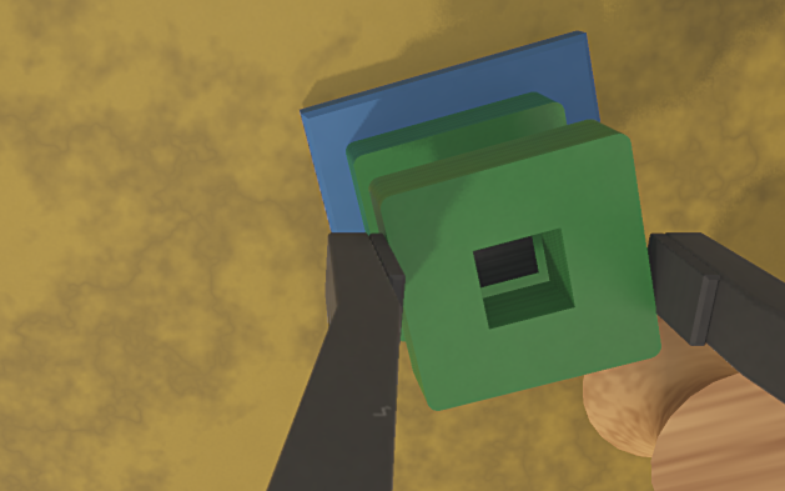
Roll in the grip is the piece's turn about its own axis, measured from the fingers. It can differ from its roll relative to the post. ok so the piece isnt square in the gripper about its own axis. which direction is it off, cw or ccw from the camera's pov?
ccw

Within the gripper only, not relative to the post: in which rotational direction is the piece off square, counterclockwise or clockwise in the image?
Counterclockwise
